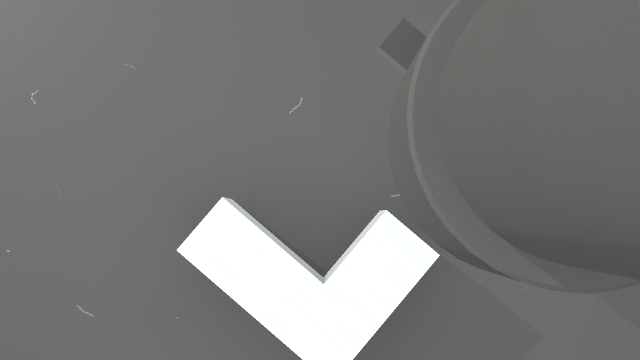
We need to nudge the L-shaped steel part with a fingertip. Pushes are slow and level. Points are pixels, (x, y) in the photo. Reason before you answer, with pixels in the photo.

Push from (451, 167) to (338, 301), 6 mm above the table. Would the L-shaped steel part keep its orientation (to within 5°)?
Center of mass: (311, 280)
Looking along the push, its line passes 14 mm left of the center of mass.
Pushing on the left turns it clockwise.
Answer: No.
